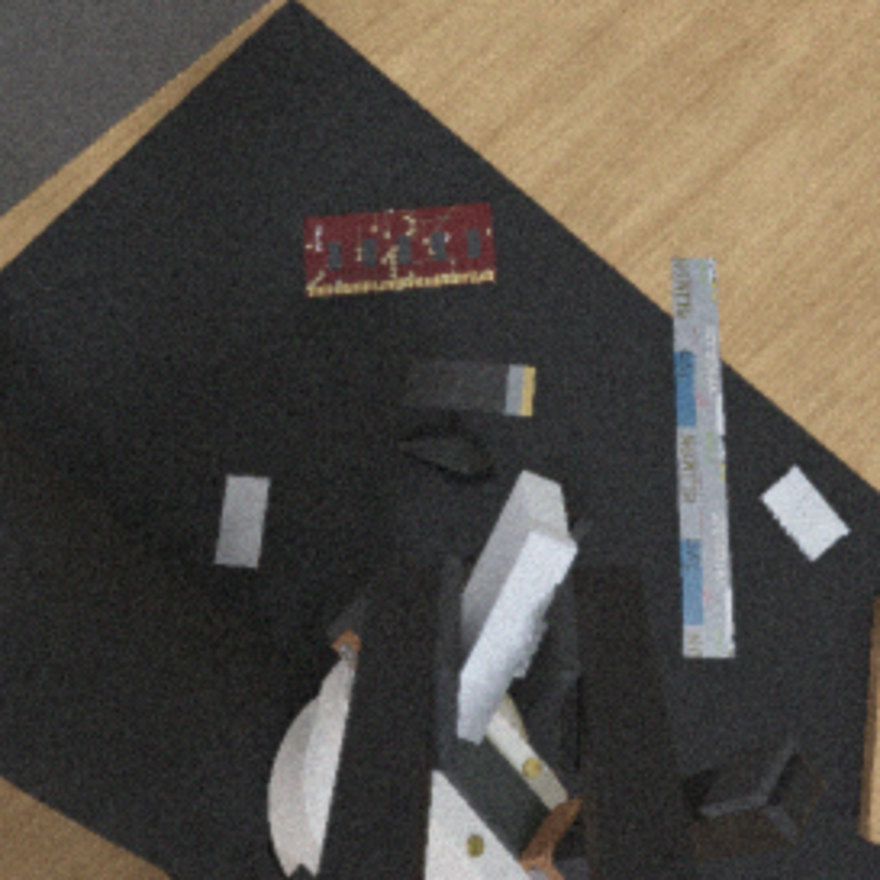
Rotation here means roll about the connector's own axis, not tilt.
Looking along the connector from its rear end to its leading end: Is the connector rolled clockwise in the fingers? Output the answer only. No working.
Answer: yes
